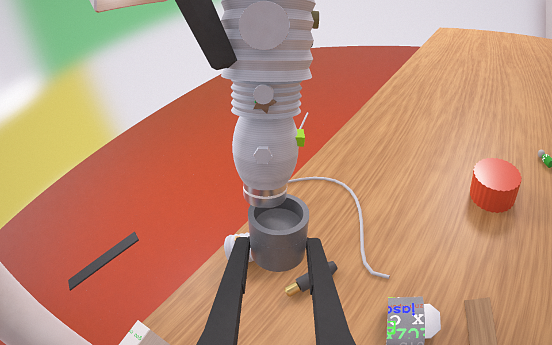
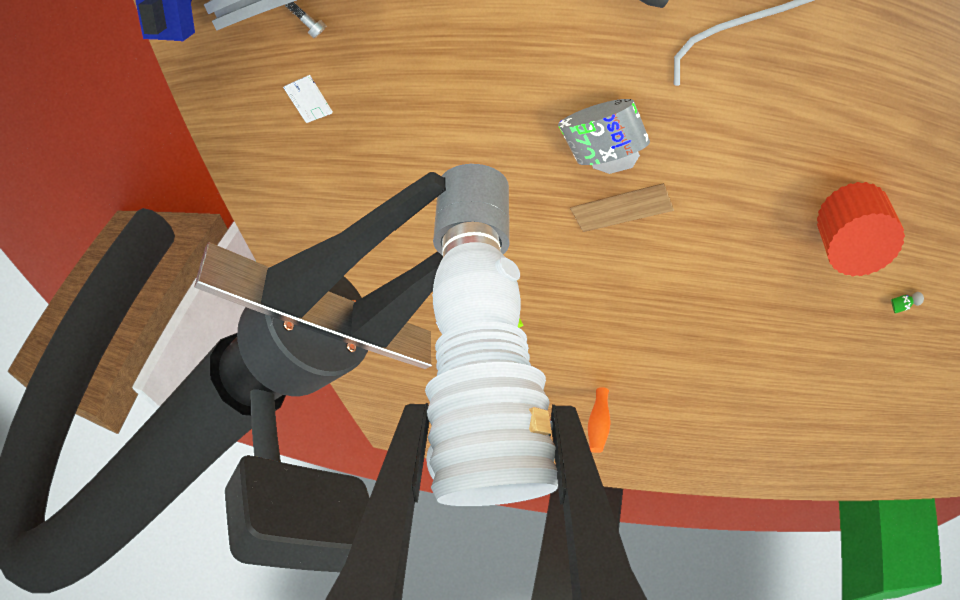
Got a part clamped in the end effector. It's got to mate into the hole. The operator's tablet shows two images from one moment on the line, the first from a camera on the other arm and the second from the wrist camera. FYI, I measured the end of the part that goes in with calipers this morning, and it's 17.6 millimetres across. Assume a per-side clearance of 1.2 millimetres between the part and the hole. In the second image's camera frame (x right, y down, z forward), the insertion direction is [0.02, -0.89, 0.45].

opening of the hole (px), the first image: (278, 212)
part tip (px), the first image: (265, 196)
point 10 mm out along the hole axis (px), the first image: (278, 193)
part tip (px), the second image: (470, 239)
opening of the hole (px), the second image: (471, 243)
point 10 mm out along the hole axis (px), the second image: (470, 270)
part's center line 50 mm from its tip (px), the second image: (486, 390)
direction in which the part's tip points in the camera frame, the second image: [-0.10, -0.84, 0.53]
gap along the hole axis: 3.5 mm
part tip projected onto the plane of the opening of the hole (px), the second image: (470, 230)
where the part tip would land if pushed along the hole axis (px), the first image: (265, 203)
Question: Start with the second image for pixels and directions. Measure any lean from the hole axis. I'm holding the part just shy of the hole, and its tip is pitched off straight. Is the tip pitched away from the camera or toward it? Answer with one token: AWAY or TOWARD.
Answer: AWAY
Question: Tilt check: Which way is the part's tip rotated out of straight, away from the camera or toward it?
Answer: The tip is rotated 5° away from the camera.
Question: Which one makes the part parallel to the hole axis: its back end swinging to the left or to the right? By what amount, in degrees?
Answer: left, 6°
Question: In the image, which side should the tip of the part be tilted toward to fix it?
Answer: Right
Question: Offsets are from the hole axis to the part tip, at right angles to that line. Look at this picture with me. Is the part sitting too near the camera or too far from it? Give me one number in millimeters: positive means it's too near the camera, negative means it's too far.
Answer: +7.9 mm
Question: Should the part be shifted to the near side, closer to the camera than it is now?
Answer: No
